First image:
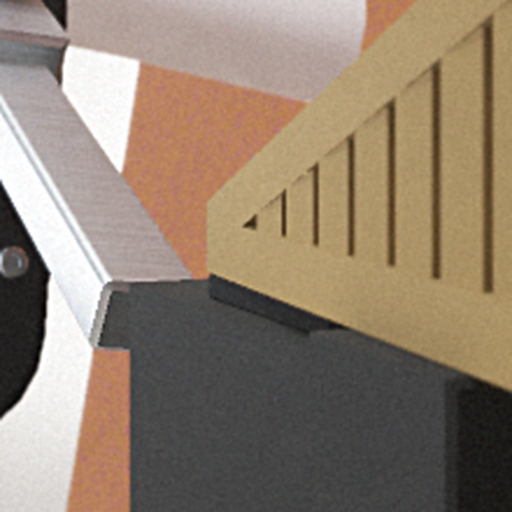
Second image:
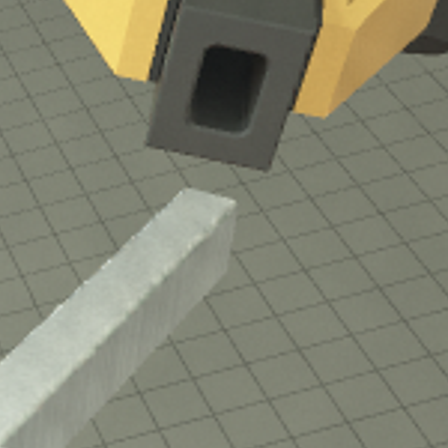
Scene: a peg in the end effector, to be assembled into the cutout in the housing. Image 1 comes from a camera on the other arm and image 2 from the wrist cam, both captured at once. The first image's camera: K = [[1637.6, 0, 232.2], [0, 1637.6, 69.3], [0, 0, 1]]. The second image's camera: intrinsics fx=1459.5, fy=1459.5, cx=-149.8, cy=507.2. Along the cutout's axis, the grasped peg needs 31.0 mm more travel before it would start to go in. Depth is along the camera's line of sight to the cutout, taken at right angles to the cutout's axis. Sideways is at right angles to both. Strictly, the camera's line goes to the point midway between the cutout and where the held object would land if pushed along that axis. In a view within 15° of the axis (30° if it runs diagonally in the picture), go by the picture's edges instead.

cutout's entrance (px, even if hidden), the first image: (262, 396)
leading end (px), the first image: (148, 321)
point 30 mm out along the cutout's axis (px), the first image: (120, 330)
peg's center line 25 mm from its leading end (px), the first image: (73, 199)
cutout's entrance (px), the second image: (226, 92)
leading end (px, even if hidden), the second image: (206, 230)
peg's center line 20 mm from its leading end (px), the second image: (130, 307)
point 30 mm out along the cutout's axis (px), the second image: (217, 204)
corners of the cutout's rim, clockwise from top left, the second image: (207, 45), (271, 58), (246, 137), (184, 124)
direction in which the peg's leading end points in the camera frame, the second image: [0.55, -0.52, 0.65]
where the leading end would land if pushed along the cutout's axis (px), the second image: (217, 111)
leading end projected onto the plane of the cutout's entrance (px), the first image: (300, 387)
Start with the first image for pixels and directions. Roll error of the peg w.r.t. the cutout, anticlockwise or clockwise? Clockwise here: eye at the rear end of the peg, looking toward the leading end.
anticlockwise
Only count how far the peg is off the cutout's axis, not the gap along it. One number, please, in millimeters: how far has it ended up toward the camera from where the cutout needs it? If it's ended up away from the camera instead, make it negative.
-2 mm
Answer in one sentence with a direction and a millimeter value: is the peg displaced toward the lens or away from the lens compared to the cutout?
It is displaced 2 mm away from the lens.
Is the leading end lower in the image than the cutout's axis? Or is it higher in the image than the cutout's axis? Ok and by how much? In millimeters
higher, 2 mm
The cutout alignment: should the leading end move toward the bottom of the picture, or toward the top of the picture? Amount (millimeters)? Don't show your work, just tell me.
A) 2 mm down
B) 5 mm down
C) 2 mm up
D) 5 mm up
A
